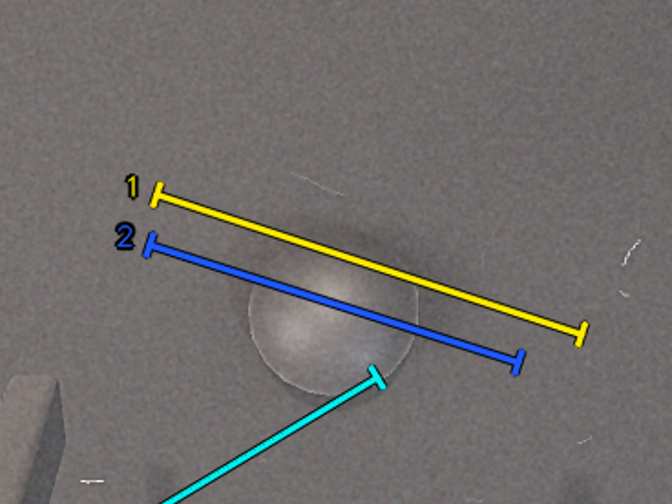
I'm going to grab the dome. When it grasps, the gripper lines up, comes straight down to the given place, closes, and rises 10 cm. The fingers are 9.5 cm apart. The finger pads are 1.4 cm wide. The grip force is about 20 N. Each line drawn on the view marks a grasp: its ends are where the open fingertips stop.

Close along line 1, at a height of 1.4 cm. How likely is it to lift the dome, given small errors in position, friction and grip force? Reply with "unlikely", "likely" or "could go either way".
unlikely
